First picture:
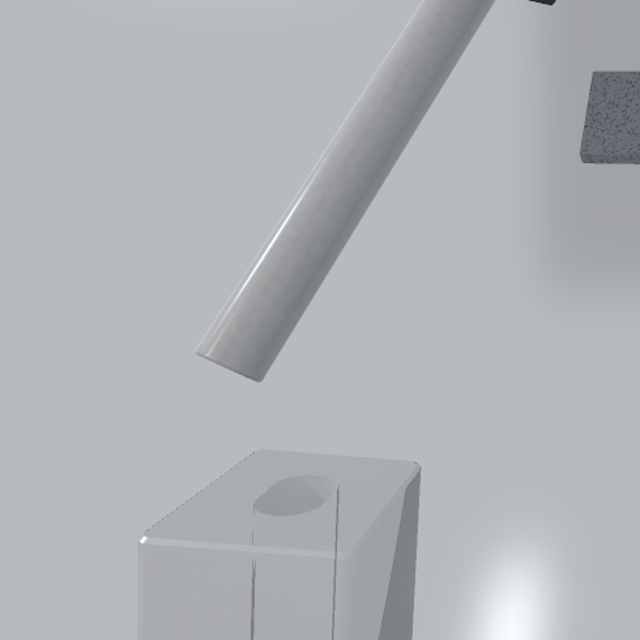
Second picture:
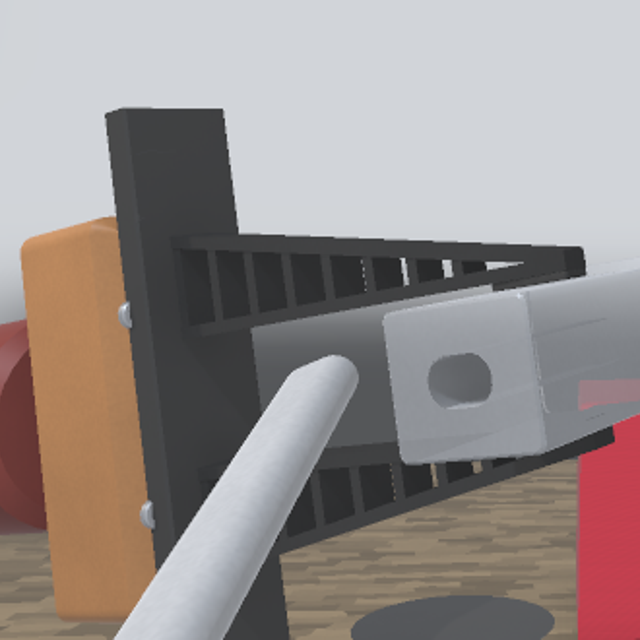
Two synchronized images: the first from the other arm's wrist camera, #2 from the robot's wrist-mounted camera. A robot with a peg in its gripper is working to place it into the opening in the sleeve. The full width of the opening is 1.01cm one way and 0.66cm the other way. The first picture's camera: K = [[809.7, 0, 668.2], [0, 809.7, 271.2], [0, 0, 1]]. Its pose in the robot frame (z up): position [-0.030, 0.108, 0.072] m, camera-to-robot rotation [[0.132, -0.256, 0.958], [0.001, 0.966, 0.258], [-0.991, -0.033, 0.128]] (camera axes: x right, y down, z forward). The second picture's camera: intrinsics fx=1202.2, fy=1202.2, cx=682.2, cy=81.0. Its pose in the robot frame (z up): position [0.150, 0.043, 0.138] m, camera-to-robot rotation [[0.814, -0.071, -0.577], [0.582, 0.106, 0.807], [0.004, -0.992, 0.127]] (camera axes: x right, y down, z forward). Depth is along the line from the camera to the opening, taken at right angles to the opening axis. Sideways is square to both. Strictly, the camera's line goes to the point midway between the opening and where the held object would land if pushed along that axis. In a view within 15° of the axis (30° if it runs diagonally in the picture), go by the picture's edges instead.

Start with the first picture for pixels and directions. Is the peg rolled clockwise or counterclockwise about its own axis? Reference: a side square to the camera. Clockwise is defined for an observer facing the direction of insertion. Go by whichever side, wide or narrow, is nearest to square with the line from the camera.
Clockwise

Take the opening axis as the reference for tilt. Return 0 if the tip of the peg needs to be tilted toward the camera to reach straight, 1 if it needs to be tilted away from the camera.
1

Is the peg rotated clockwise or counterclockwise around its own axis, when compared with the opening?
Counterclockwise

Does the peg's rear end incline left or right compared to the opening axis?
Right

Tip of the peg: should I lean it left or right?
Right.

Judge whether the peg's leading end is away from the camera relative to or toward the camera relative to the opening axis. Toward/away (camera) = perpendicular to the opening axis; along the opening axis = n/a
Toward
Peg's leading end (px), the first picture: (228, 368)
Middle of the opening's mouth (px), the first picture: (297, 494)
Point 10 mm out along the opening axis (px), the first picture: (300, 400)
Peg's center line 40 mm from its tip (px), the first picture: (442, 29)
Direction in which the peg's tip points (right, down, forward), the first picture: [-0.40, 0.86, -0.31]
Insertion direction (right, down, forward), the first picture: [-0.09, 0.99, 0.14]
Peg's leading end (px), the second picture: (322, 381)
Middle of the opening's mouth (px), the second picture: (459, 381)
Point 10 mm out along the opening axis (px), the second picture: (405, 396)
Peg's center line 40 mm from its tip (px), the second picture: (195, 594)
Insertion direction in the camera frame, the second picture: [0.47, 0.04, 0.88]
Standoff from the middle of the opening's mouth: 15.1 mm
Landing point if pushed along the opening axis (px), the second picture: (408, 360)
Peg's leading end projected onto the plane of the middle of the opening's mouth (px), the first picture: (225, 525)

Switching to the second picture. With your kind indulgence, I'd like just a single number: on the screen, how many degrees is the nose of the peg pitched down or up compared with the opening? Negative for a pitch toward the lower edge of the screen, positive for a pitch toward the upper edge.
+22°
